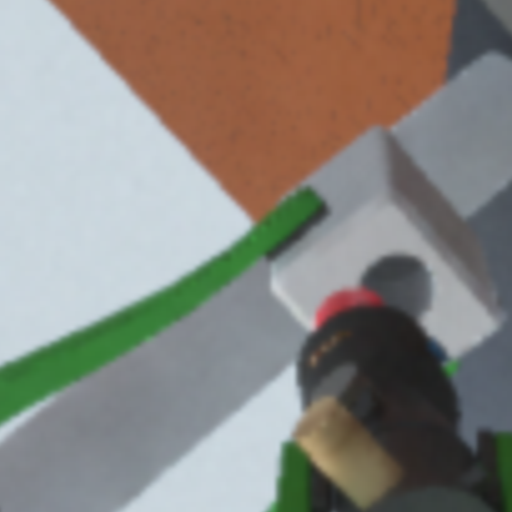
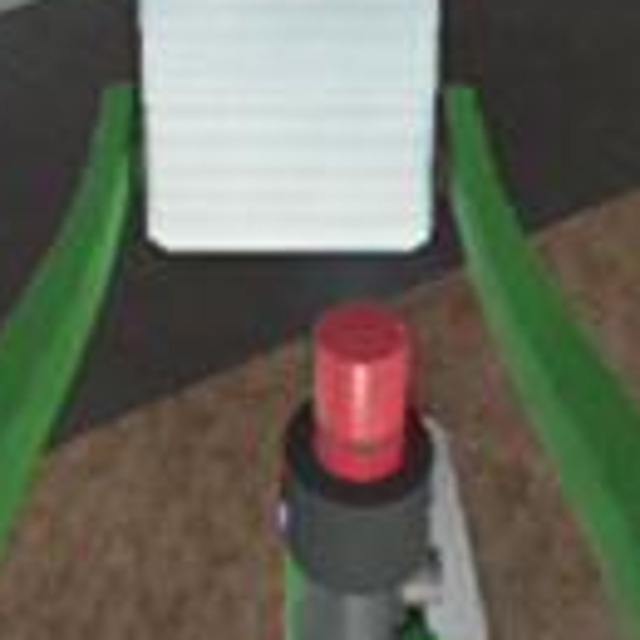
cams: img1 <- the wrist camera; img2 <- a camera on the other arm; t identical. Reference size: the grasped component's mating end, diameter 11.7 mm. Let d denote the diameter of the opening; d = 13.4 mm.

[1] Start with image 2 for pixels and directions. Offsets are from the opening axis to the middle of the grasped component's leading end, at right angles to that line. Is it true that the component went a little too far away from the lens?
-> No

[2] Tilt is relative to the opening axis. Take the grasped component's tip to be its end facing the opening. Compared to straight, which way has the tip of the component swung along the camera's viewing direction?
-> Toward the camera

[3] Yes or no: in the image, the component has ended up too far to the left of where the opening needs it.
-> No

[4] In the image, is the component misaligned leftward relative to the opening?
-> No

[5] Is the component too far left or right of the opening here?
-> right
